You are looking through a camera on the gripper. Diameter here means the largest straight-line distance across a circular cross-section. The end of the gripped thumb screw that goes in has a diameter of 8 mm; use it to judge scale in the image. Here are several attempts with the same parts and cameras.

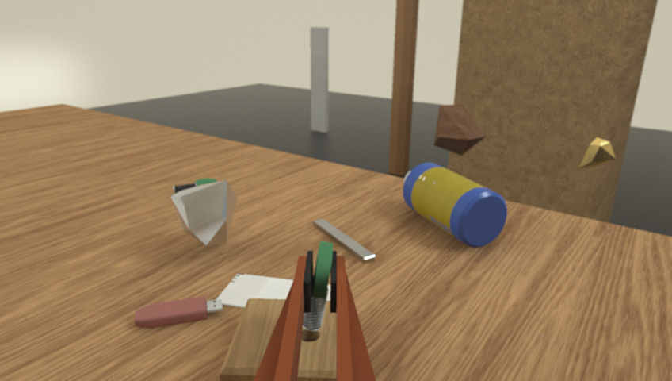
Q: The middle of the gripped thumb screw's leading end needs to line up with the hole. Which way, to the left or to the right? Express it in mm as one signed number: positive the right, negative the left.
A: -1
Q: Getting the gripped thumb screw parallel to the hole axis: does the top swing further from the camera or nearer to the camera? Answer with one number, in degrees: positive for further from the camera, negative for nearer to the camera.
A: +0.9
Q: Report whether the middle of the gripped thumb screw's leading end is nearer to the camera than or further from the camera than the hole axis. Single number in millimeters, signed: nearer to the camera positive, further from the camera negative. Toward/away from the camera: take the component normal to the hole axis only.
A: +1

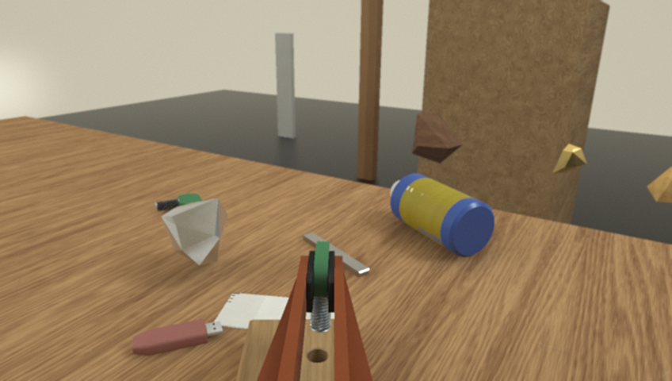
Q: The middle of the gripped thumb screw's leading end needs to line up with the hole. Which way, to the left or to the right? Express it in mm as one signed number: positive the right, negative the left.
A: -1
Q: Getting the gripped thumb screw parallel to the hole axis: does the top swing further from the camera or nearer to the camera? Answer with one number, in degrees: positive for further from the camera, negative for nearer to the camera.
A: -1.6
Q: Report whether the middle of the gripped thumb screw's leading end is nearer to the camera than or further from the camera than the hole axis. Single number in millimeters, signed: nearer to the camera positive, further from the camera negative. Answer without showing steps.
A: -1

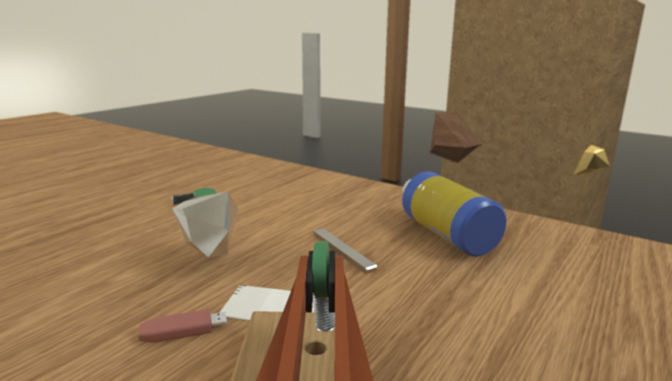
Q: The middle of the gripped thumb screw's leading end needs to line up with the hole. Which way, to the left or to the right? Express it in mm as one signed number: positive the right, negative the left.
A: -4
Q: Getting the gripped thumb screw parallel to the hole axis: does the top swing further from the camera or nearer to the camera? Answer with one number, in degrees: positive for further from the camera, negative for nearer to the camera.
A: 0.0
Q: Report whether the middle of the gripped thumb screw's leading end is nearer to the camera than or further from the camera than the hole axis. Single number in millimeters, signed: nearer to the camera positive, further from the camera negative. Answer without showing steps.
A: 0

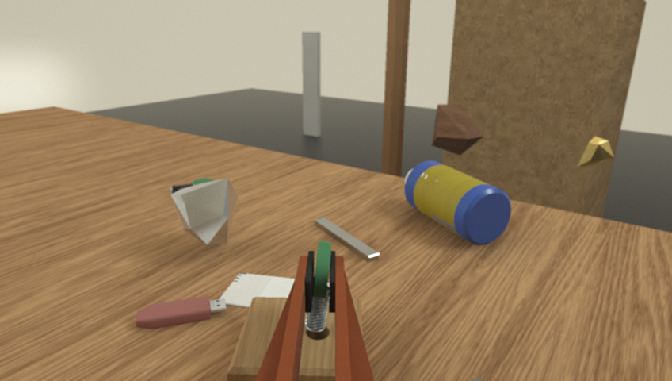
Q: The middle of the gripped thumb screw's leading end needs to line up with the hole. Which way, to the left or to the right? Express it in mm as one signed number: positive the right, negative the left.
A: +1
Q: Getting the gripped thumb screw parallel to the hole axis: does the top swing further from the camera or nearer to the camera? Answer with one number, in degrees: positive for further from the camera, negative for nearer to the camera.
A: 0.0
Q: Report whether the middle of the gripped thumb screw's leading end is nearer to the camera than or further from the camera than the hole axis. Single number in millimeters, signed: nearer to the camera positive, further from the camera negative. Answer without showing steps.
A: -2

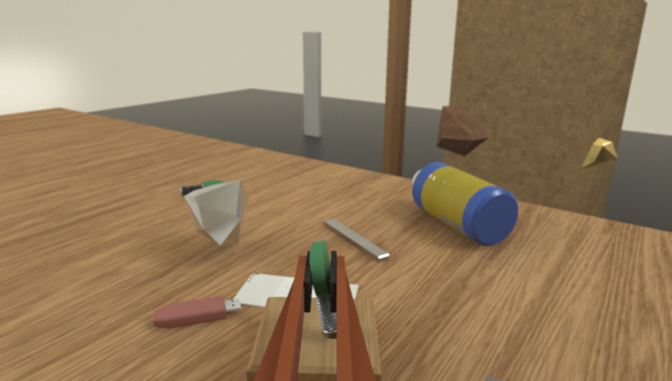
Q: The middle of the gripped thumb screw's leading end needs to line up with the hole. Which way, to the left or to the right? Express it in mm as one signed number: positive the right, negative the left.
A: +1
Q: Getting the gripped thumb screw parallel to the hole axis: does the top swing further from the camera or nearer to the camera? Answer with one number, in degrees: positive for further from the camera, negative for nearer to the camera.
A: -5.3
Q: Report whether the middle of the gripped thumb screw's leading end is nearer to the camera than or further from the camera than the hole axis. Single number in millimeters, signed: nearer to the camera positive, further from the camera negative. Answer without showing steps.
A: +4
